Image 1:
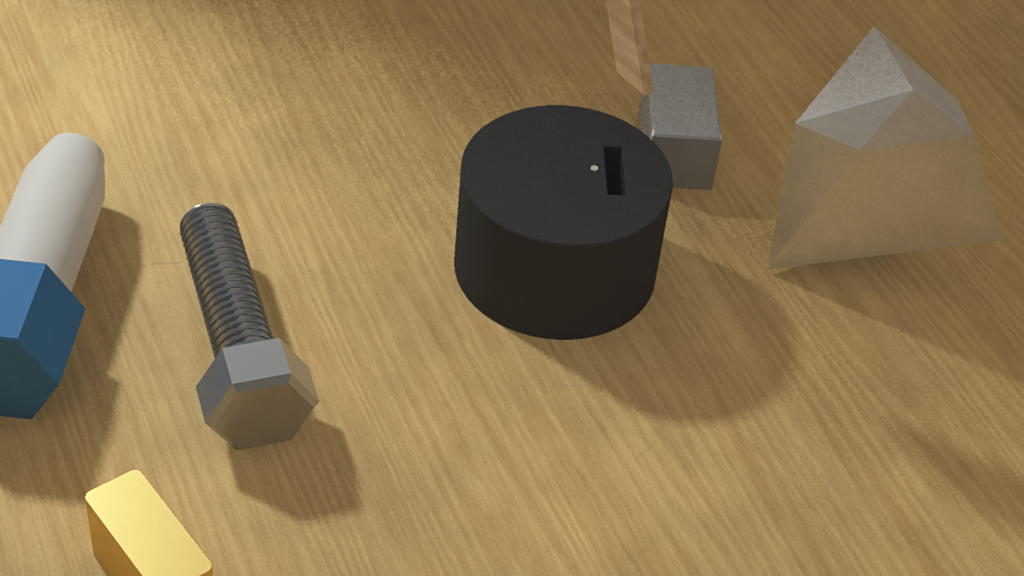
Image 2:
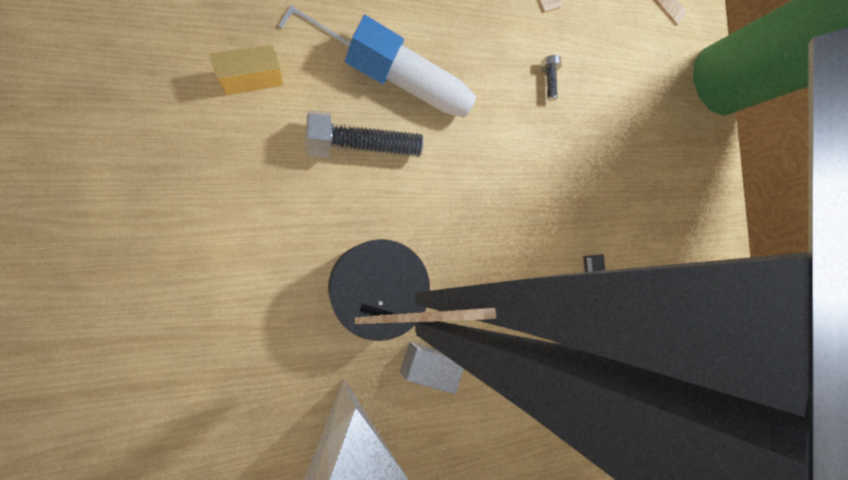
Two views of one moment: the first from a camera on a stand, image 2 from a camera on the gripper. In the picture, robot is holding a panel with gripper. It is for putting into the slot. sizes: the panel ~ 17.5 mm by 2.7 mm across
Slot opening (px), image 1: (614, 169)
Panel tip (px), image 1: (635, 82)
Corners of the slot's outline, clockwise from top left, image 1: (603, 145), (621, 146), (626, 194), (608, 193)
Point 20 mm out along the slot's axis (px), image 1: (623, 112)
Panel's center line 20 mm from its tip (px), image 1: (624, 9)
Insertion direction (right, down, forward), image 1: [-0.07, 0.71, 0.70]
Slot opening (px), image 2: (377, 312)
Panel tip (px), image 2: (372, 319)
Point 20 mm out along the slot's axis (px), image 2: (383, 318)
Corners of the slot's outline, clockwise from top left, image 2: (362, 303), (394, 313), (392, 321), (359, 312)
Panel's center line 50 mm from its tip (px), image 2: (435, 315)
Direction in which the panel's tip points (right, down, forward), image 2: [-0.55, 0.20, 0.81]
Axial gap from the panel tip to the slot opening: 36.5 mm
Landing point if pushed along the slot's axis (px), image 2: (363, 309)
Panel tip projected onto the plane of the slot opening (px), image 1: (618, 190)
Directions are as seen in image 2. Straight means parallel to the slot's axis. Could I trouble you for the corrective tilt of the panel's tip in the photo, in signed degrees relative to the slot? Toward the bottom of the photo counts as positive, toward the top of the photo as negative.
-9°
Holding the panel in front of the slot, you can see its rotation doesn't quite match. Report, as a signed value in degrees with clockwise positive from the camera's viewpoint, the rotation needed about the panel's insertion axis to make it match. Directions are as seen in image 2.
+19 degrees
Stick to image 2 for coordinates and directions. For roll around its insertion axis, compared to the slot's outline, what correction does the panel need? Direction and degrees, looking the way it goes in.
Clockwise 19°
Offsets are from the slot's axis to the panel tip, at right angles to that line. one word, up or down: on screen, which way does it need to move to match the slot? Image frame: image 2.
down
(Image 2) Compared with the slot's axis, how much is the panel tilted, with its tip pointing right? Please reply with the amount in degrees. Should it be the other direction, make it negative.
-18
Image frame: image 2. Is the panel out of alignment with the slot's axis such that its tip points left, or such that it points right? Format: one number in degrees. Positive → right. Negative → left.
-18
